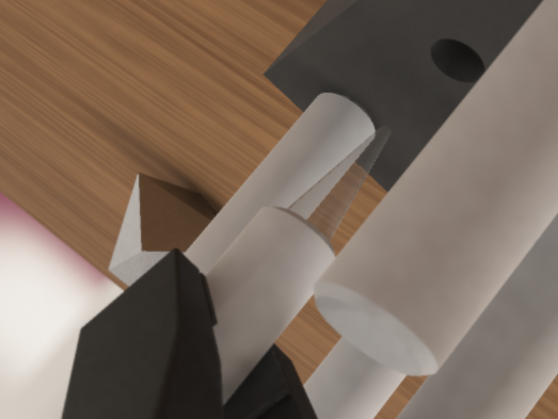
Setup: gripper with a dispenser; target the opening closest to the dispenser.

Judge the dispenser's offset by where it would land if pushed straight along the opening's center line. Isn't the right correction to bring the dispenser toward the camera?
Yes

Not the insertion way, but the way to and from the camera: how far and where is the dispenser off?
2.8 mm too far from the camera

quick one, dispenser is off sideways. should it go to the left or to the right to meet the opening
to the right

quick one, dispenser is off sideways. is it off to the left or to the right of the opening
to the left

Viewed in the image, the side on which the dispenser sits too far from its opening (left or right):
Left
